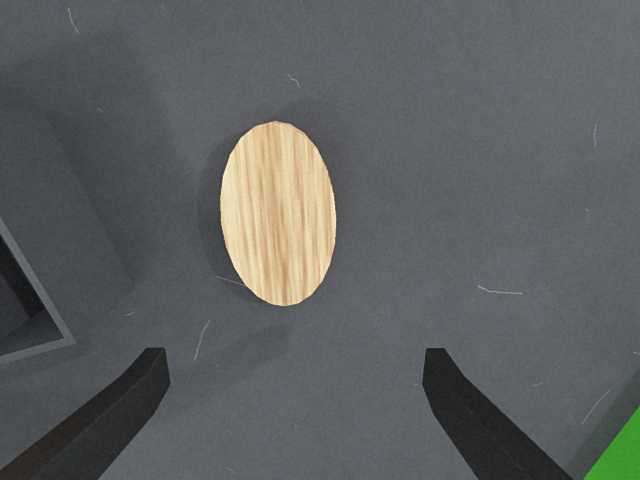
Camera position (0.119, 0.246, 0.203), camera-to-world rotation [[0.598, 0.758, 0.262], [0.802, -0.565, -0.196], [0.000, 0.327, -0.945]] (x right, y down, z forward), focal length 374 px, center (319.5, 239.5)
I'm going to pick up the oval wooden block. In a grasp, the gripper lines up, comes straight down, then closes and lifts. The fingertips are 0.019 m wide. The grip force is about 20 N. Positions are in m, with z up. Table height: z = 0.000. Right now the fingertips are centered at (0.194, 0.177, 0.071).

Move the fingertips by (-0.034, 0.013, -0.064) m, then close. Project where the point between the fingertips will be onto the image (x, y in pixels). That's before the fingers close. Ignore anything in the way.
(283, 239)

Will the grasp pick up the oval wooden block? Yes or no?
Yes
